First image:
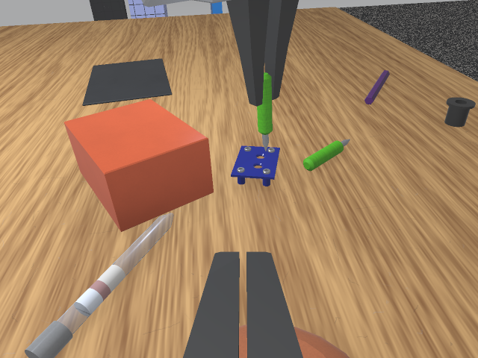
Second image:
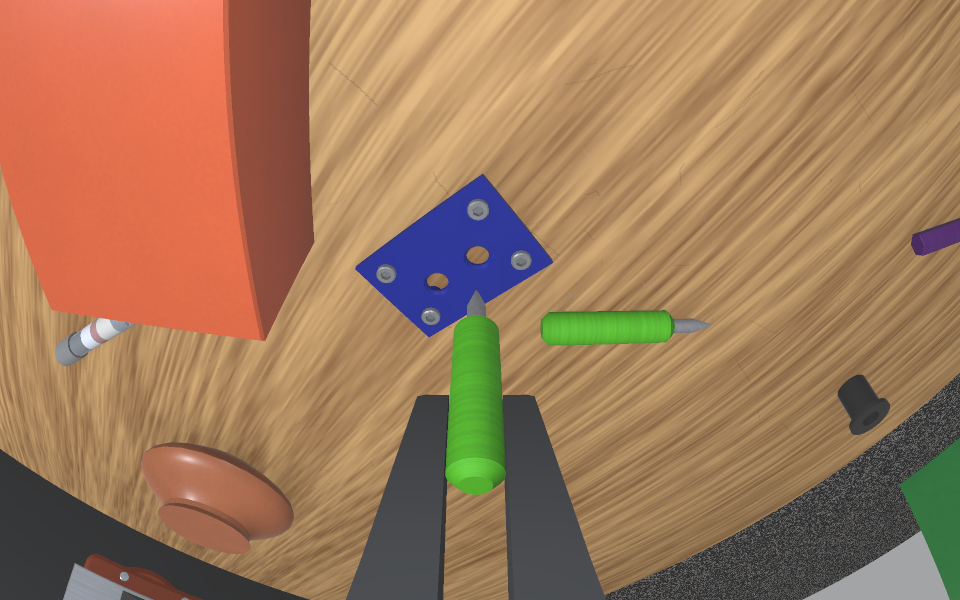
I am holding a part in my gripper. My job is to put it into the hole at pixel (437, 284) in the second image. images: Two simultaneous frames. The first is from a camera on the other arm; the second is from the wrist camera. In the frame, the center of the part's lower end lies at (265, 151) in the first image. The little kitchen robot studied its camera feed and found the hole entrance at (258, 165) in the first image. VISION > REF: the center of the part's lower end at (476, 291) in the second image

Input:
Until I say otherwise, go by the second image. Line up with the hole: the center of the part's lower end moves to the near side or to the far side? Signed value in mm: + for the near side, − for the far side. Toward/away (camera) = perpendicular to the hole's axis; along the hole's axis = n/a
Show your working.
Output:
The second image: leading end at (476, 291), hole at (437, 284)
The first image: leading end at (265, 151), hole at (258, 165)
Let g be the gap along the axis, d the offset away from the second image's camera, and s the offset to the right in the second image
s ≈ 9.3 mm
In the second image it looks 0.7 mm out along the axis: 0.58 g + 0.81 d - 0.06 s = 0.7
In the first image it looks 9.4 mm out along the axis: 0.85 g - 0.4 d + 0.34 s = 9.4
Solving: g = 6.0 mm, d = -2.8 mm
=> -2.8
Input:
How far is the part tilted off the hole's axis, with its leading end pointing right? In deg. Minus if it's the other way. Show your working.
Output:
Leading end at (476, 291)
50 mm back along its center line: (475, 479)
If it were straight, that would be at (476, 485)
The difference has a component of 2.0 px left
At about 6.57 px/mm, that's 2.0 / 6.57 = 0.3 mm
Its back end leans asin(0.3 / 50) = 0° that way
=> 0
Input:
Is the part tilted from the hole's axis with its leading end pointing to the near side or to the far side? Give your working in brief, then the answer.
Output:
If it were straight, the part would be seen about 36° from end-on
It's seen about 34° from end-on
Its back end leans 36 - 34 = 2° to the near side, so its leading end points to the far side
=> far side
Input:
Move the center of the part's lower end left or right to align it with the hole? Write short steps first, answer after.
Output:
Leading end at (476, 291), hole at (437, 284)
Gap along the axis ≈ 6.0 mm
Pushed straight in, it lands at (476, 276)
Its miss has a component of 38.7 px right
Scale that way ≈ 4.17 px/mm
Offset = 38.7 / 4.17 = 9.3 mm
=> left
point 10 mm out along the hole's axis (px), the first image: (257, 152)
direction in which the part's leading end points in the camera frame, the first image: [0.06, 0.84, 0.54]
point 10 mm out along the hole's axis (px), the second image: (434, 309)
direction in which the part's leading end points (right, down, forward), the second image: [0.00, -0.59, 0.81]
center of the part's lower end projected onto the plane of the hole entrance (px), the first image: (265, 159)
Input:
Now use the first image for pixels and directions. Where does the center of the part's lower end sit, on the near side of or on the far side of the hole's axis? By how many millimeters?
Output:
8.2 mm to the far side
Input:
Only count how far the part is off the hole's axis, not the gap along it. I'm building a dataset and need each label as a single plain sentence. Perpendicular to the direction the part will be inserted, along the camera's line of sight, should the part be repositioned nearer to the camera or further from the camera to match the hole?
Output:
It should be repositioned nearer to the camera.
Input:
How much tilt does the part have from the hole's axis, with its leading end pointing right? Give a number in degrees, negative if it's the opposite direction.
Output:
1
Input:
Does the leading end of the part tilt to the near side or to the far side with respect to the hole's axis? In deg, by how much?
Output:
1 degree to the near side
